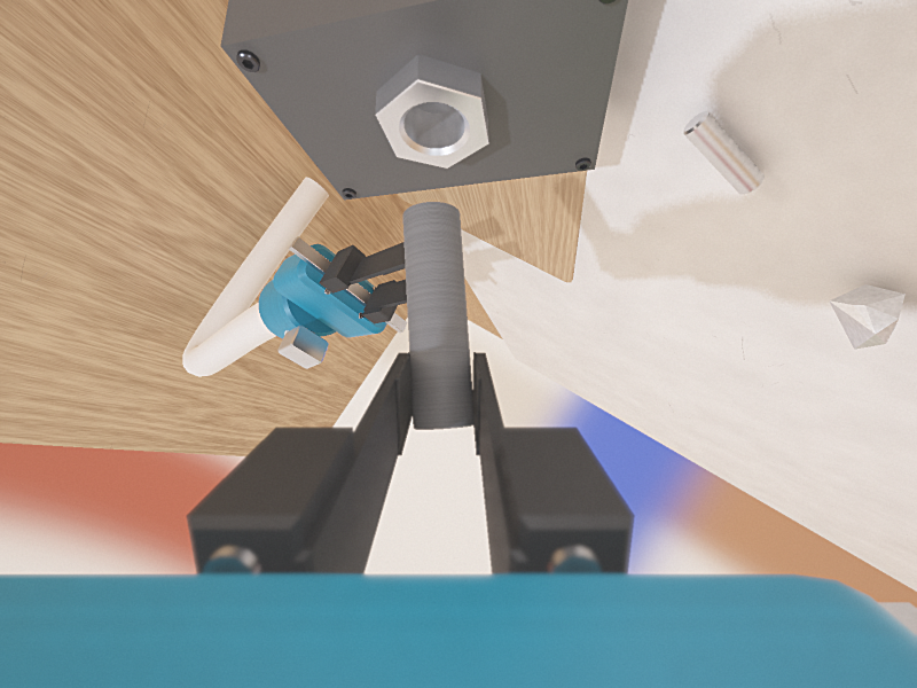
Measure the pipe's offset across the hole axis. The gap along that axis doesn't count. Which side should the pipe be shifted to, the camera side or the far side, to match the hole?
The camera side, 7 mm.
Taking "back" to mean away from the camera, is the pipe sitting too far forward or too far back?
too far back
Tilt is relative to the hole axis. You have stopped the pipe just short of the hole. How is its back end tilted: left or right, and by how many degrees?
Right, 4°
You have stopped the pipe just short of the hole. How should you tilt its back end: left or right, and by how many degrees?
Left, 4°
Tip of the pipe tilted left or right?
Left
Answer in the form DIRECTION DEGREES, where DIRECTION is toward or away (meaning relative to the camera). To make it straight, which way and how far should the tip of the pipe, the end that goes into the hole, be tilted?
away 5
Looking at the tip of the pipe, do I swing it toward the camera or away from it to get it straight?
Away
